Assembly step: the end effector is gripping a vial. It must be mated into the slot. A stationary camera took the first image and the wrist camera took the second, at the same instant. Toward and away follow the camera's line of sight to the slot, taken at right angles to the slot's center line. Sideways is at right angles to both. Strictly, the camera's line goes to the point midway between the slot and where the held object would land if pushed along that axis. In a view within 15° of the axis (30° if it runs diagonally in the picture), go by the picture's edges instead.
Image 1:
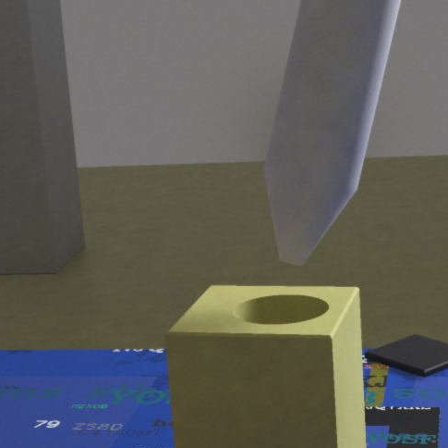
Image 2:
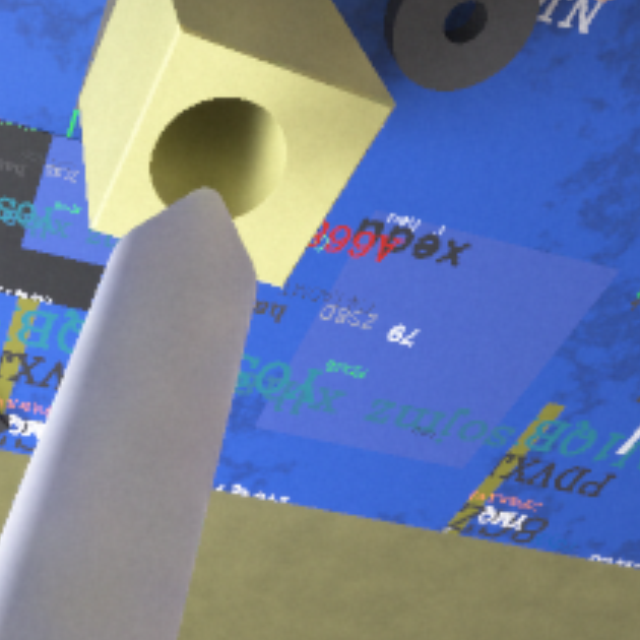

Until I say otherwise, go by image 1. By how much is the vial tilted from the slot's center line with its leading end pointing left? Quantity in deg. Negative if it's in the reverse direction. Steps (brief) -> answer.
Leading end at [291, 262]
50 mm back along its center line: [329, 91]
If it were straight, that would be at [281, 89]
The difference has a component of 49.3 px right
At about 3.56 px/mm, that's 49.3 / 3.56 = 13.8 mm
Its tail end leans asin(13.8 / 50) = 16° that way, so its leading end points left
=> 16
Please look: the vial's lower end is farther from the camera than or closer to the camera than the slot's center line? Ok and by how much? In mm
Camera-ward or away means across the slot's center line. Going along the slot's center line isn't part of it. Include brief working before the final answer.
Image 1: leading end at [291, 262], slot at [280, 309]
Image 2: leading end at [205, 202], slot at [217, 163]
Let g be the gap along the axis, d the offset away from image 1's camera, and s the offset to the right in image 1
s ≈ 3.8 mm
In image 1 it looks 13.3 mm out along the axis: 0.95 g + 0.3 d = 13.3
In image 2 it looks 6.5 mm out along the axis: 0.48 g + 0.78 d - 0.4 s = 6.5
Solving: g = 13.3 mm, d = 2.1 mm
=> 2.1 mm farther
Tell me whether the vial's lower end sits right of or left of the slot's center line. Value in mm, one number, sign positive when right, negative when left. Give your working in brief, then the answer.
Leading end at [291, 262], slot at [280, 309]
Gap along the axis ≈ 13.3 mm
Pushed straight in, it lands at [293, 306]
Its miss has a component of 13.1 px right
Scale that way ≈ 3.44 px/mm
Offset = 13.1 / 3.44 = 3.8 mm
=> 3.8
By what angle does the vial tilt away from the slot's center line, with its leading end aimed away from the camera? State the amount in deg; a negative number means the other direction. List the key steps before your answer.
If it were straight, the vial would be seen about 74° from end-on
It's seen about 83° from end-on
Its tail end leans 83 - 74 = 9° farther from the camera, so its leading end points closer to the camera
=> -9
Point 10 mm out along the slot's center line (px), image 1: [278, 275]
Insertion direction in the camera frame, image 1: [0.07, 0.97, 0.25]
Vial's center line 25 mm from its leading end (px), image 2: [181, 281]
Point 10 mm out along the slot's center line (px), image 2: [224, 186]
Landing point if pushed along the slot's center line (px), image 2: [197, 170]
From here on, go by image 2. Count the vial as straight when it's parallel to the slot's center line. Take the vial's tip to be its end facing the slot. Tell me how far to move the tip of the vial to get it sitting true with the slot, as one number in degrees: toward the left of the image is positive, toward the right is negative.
18°
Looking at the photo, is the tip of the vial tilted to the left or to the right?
To the right.
